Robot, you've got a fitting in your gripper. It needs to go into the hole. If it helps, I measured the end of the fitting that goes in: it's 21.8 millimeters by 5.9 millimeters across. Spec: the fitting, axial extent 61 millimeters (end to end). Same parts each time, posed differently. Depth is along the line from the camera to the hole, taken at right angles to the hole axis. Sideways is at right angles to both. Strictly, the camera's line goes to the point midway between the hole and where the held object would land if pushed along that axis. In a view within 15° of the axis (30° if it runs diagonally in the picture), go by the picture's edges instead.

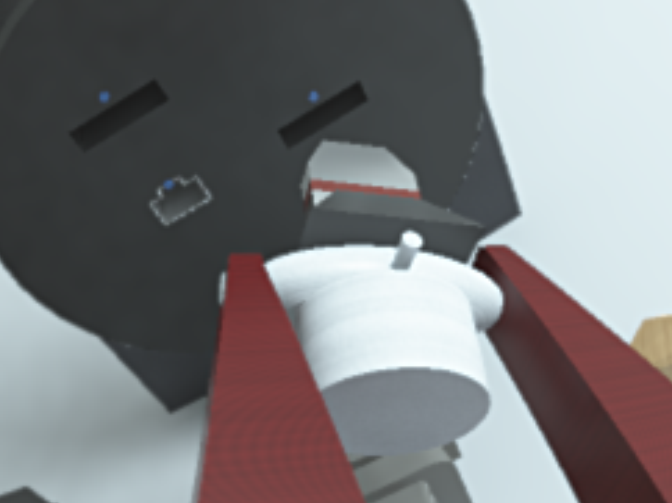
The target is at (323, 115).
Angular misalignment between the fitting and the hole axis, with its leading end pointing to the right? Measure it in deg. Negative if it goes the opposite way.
15
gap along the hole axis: 23.2 mm

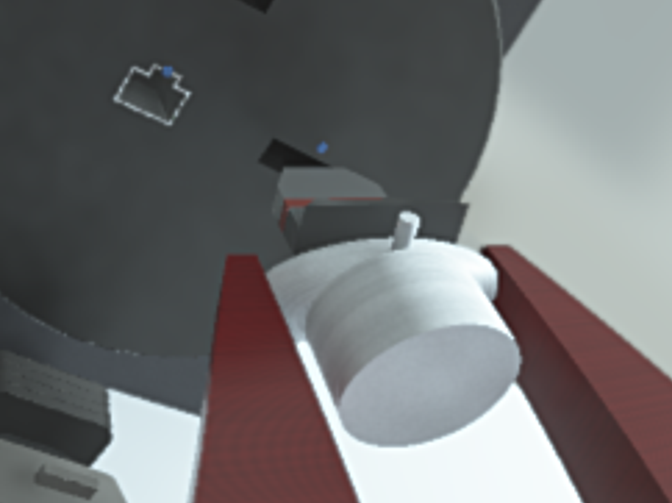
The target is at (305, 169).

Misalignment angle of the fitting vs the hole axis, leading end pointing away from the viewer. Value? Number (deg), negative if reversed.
0

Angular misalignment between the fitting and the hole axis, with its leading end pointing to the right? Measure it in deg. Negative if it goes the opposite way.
0
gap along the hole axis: 6.2 mm

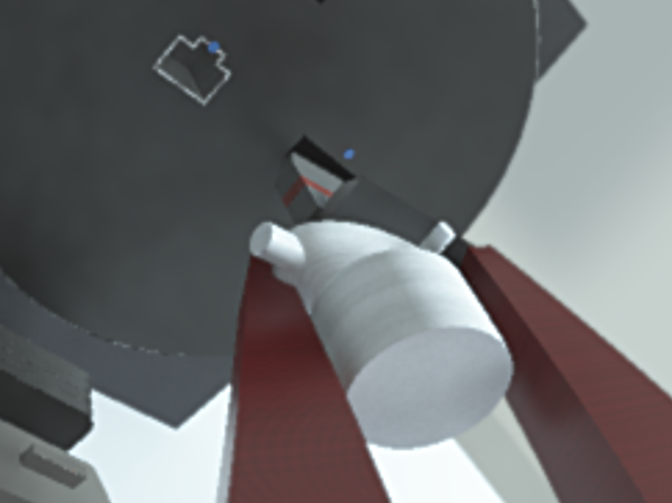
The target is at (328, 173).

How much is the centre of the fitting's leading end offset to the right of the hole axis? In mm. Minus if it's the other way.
-3.1

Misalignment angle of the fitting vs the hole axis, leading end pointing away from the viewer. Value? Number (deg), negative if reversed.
-1

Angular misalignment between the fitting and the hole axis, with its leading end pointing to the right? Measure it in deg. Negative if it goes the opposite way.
0
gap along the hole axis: 0.3 mm

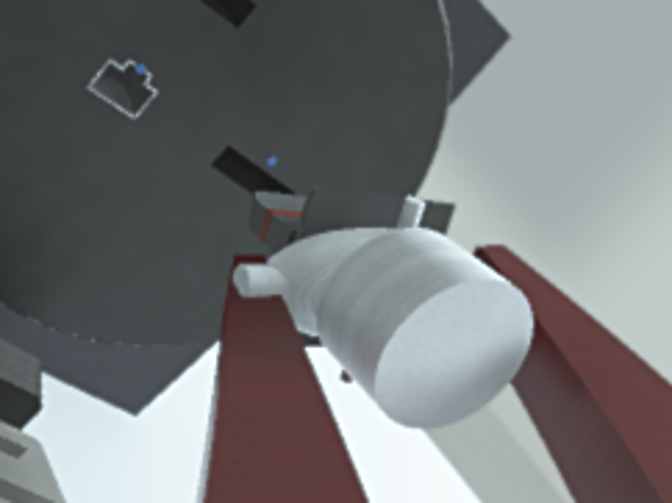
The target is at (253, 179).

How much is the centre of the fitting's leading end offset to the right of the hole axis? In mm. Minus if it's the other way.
2.9

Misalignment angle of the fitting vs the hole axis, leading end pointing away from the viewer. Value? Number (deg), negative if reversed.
4

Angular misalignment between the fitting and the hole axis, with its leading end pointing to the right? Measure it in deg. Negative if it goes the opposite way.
-13
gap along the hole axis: 18.6 mm

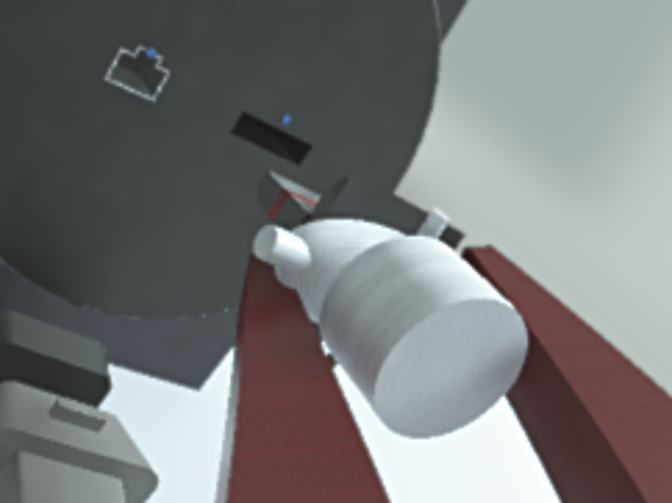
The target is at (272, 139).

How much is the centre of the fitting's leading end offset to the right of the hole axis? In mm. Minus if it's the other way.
-4.1

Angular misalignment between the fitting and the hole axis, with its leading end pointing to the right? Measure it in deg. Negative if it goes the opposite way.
-5
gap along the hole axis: 31.6 mm

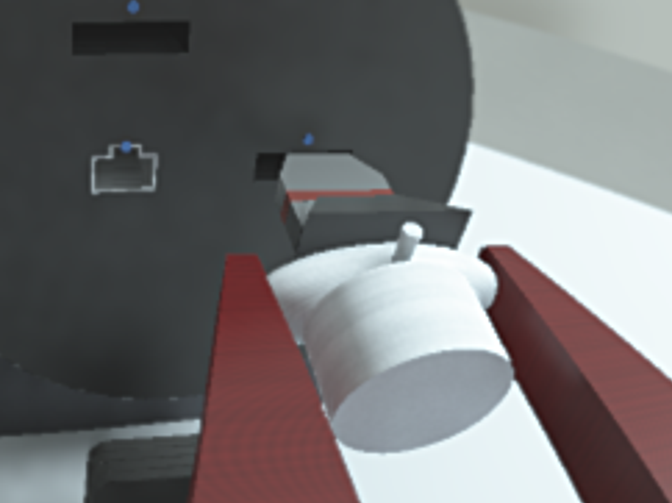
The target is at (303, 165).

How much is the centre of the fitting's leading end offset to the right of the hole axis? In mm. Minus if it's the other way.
2.6

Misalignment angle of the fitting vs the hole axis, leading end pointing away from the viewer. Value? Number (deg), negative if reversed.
-4

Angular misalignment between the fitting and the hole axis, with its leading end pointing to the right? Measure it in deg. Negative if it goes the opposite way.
10
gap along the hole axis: 5.3 mm

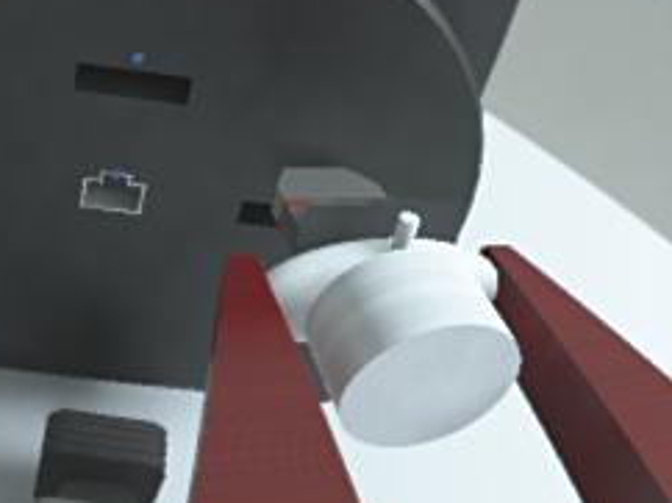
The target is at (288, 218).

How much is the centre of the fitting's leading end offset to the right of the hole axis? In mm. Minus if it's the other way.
7.2

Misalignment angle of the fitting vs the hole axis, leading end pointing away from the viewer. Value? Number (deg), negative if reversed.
4

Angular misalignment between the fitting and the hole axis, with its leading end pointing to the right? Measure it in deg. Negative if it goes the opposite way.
-10
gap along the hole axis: 2.5 mm
